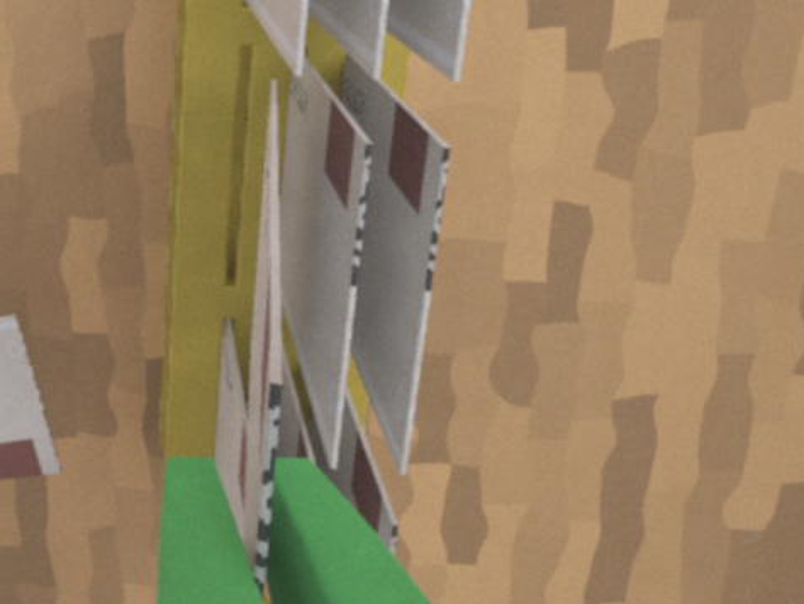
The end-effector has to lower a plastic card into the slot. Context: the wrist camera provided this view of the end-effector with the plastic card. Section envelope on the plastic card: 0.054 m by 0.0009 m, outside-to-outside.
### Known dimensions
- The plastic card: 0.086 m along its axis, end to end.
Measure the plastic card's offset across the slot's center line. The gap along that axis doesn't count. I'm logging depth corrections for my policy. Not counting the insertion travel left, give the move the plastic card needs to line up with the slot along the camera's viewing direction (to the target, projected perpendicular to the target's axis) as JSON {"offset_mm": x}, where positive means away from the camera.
{"offset_mm": -1.4}
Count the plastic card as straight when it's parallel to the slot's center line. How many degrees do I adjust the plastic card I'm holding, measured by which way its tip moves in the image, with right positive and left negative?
-8.2°
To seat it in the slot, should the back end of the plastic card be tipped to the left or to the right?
right
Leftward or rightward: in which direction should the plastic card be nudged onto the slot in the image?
Leftward
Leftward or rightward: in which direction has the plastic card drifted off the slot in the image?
Rightward
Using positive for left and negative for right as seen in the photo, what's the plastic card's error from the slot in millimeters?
-2.1 mm
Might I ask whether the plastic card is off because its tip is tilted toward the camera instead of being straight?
No
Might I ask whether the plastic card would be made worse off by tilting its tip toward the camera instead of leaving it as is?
No
